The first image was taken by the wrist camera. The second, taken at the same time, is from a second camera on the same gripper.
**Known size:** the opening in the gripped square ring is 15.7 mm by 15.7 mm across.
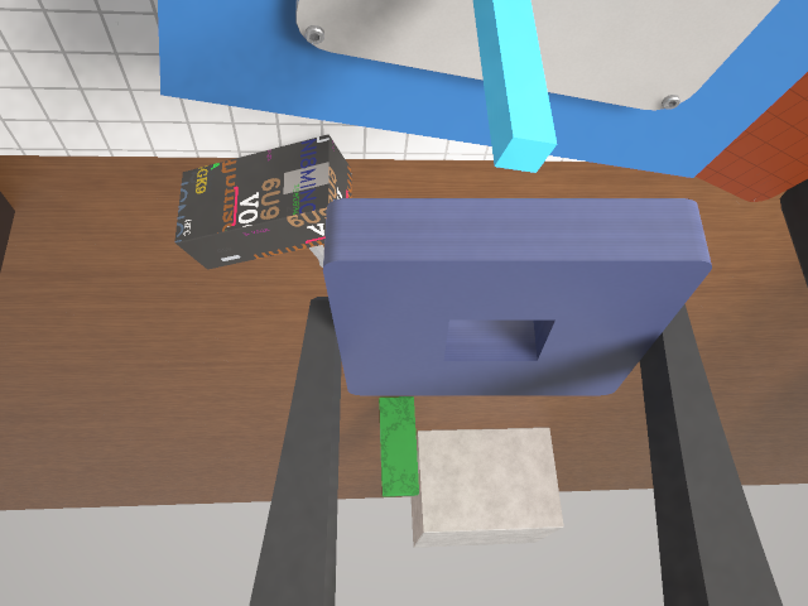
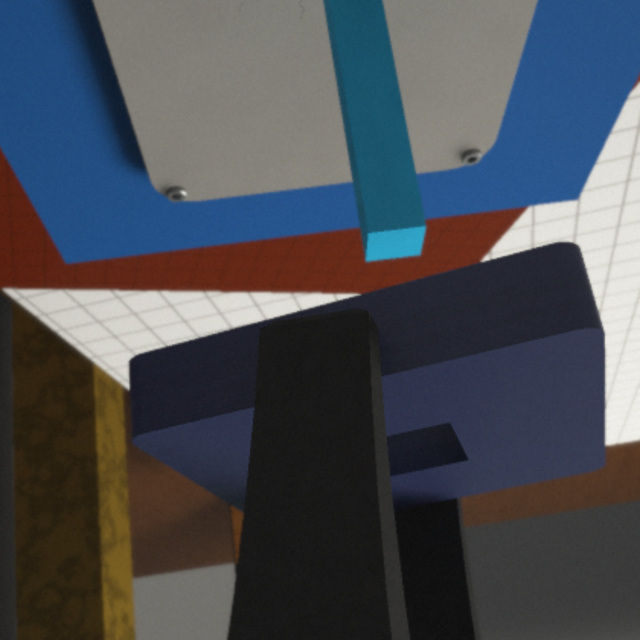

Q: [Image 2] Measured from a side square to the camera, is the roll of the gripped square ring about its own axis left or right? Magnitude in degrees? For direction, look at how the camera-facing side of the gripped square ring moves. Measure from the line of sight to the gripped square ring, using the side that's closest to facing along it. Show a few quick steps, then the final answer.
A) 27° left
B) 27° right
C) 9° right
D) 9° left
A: Across its leading end, its midline runs from (208, 426) to (585, 337)
Square to the camera, that would run from (198, 417) to (583, 350)
So it's rolled about 9° left
Final answer: D

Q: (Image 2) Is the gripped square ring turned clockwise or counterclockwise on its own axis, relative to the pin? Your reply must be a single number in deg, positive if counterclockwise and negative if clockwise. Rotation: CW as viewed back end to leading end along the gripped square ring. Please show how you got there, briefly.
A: Across its leading end, its midline runs from (208, 426) to (585, 337)
Matched to the pin, that would run from (194, 408) to (578, 361)
So it's rolled about 16° counterclockwise
Final answer: +16

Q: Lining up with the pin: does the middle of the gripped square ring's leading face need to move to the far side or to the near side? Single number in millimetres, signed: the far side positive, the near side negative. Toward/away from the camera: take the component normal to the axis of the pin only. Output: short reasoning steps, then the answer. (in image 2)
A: Image 2: leading end at (385, 384), pin at (395, 244)
Image 1: leading end at (492, 287), pin at (525, 155)
Let g be the gap along the axis, d the offset away from image 2's camera, and s the offset to the right in image 2
s ≈ -4.5 mm
In image 2 it looks 17.4 mm out along the axis: 0.88 g + 0.48 d + 0.01 s = 17.4
In image 1 it looks -8.5 mm across the axis (right is positive): 0.92 d + 0.38 s = -8.5
Solving: g = 23.8 mm, d = -7.4 mm
Final answer: +7.4

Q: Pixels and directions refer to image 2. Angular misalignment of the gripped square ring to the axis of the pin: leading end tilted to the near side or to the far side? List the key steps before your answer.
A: Leading end at (385, 384)
10 mm back along its center line: (397, 457)
If it were straight, that would be at (397, 458)
The difference has a component of 1.0 px to the near side
At about 2.13 px/mm, that's 1.0 / 2.13 = 0.5 mm
Its back end leans asin(0.5 / 10) = 3° that way, so its leading end points to the far side
Final answer: Far side
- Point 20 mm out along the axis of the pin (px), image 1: (540, 253)
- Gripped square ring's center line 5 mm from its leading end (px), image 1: (494, 314)
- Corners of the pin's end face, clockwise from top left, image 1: (513, 137), (557, 144), (536, 172), (494, 166)
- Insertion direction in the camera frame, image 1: [-0.05, -0.90, 0.44]
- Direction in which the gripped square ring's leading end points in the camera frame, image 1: [0.00, -0.89, 0.46]
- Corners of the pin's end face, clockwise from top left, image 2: (368, 233), (426, 226), (420, 254), (365, 261)
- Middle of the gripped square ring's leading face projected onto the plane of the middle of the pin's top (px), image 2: (359, 225)
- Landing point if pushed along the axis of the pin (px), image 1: (478, 169)

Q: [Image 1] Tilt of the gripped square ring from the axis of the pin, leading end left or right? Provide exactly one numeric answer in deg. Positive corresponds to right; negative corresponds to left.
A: +2
